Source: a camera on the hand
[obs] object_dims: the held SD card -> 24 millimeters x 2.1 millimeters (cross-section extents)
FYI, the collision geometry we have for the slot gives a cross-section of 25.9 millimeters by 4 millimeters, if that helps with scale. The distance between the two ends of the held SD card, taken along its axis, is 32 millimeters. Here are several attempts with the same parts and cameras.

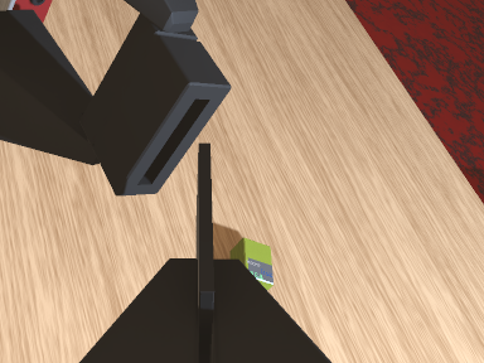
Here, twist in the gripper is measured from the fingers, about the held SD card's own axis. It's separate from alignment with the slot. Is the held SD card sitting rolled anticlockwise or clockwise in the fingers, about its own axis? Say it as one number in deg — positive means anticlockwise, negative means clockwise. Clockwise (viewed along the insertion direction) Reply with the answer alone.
0

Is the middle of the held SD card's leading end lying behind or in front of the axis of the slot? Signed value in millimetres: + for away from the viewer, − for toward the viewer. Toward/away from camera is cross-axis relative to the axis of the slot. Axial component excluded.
-4.9
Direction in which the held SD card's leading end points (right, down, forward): [-0.01, -0.60, 0.80]
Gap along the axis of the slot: 15.4 mm

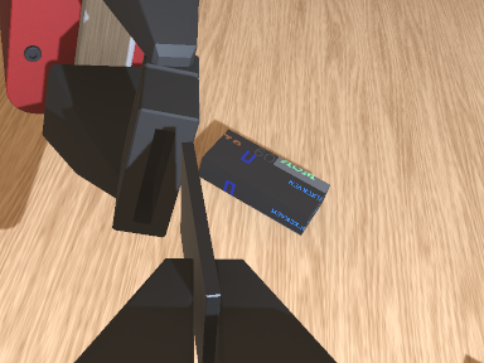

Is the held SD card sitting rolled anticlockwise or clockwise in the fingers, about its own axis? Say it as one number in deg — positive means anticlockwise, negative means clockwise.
0

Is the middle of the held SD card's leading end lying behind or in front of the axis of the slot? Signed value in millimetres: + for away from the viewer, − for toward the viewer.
-5.0
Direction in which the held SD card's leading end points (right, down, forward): [-0.13, -0.62, 0.77]
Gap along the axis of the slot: 7.6 mm

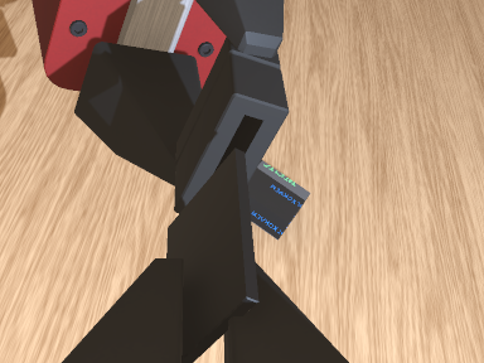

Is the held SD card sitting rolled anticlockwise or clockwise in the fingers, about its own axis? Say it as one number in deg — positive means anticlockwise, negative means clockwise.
-30

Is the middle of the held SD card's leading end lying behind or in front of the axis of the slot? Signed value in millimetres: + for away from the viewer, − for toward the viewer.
-2.0
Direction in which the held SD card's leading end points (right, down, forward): [-0.01, -0.60, 0.80]
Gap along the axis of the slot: 9.1 mm

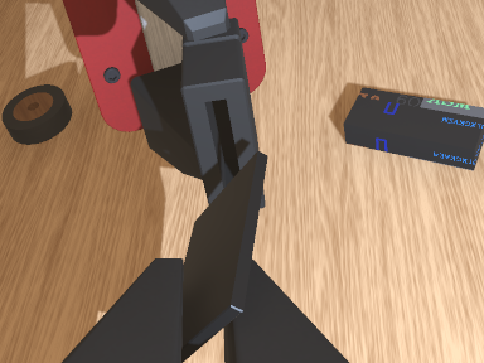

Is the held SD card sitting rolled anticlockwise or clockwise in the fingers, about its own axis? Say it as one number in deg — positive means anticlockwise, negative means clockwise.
-27

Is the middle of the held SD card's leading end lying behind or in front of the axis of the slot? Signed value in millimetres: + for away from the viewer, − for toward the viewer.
2.2
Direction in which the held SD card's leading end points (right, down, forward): [0.18, -0.62, 0.76]
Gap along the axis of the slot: 7.8 mm

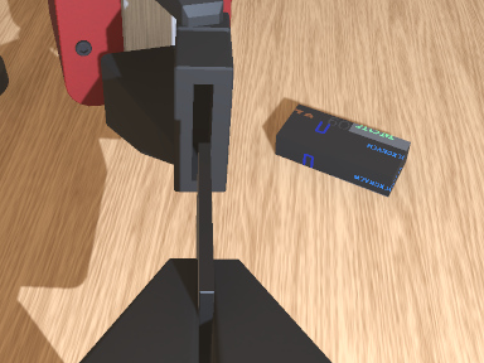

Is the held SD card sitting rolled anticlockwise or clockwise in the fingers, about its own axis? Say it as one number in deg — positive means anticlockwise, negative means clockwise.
0

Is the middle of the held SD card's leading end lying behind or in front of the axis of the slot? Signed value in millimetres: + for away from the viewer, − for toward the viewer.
0.0
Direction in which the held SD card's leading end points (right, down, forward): [-0.01, -0.60, 0.80]
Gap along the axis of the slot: 16.5 mm

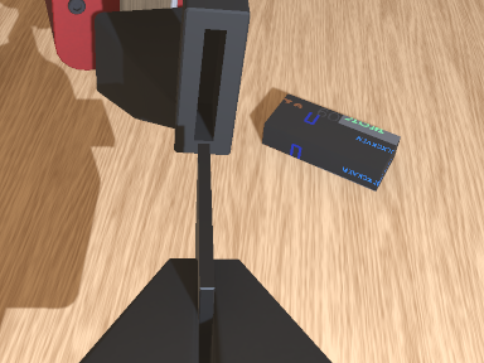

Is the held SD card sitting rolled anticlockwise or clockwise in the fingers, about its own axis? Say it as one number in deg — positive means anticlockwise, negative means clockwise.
0

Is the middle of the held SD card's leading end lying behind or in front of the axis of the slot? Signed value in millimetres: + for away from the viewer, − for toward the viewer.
14.9
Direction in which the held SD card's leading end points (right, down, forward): [-0.01, -0.58, 0.81]
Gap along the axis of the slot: 12.8 mm

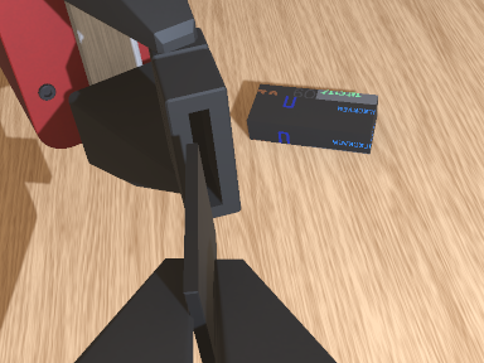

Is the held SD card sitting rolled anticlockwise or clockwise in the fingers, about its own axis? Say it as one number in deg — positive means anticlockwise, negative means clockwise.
10
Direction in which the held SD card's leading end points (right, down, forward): [-0.01, -0.60, 0.80]
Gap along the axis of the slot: 7.2 mm

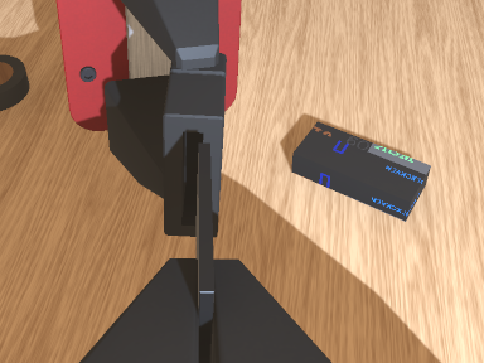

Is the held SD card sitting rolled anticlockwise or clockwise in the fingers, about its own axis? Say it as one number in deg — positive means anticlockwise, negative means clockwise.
0

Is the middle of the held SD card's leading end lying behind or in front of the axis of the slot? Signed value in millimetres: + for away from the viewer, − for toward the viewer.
-5.4
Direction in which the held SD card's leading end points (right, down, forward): [-0.01, -0.60, 0.80]
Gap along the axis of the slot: 8.0 mm
